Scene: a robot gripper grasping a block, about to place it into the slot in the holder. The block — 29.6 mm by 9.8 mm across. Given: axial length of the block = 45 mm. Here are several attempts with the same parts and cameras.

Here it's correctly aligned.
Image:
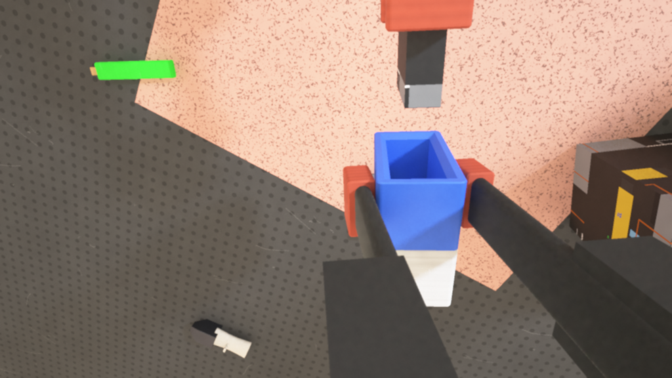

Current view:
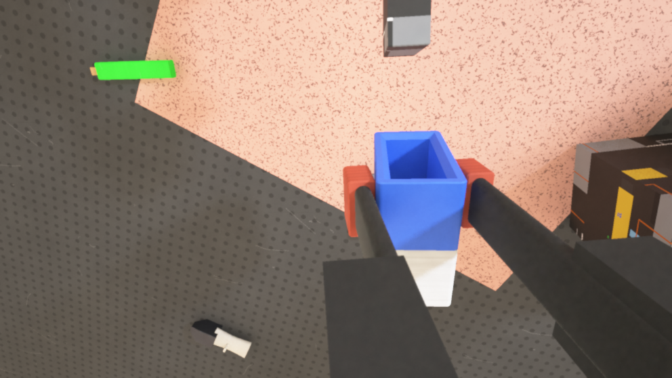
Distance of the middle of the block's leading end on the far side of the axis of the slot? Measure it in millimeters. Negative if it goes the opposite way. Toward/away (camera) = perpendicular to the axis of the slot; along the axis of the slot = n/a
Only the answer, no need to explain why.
-8.6
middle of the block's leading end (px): (403, 52)
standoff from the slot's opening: 32.8 mm

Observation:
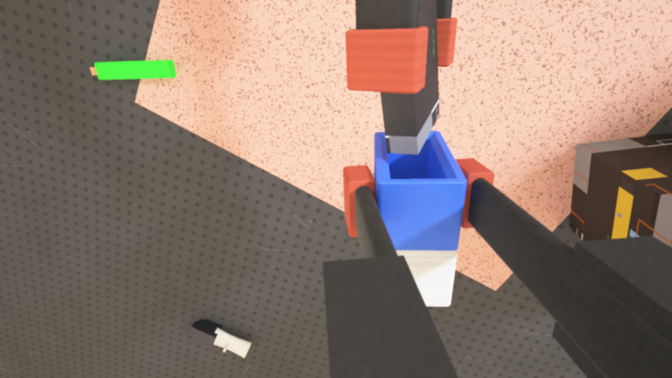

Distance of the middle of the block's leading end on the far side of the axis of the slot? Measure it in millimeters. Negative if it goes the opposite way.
+4.7
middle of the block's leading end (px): (415, 133)
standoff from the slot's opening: 5.1 mm

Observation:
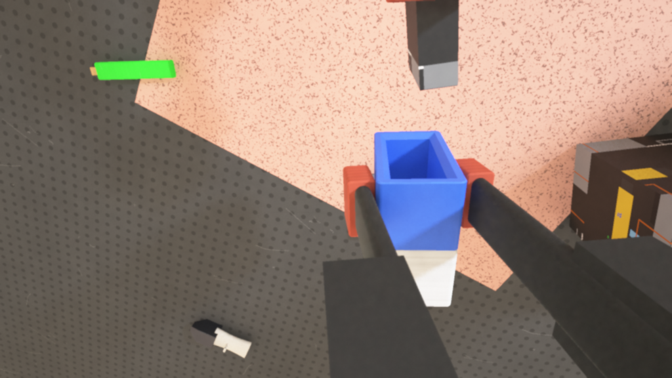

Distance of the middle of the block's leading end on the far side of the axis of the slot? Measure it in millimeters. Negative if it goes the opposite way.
-0.7
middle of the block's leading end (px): (430, 75)
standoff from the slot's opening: 25.0 mm
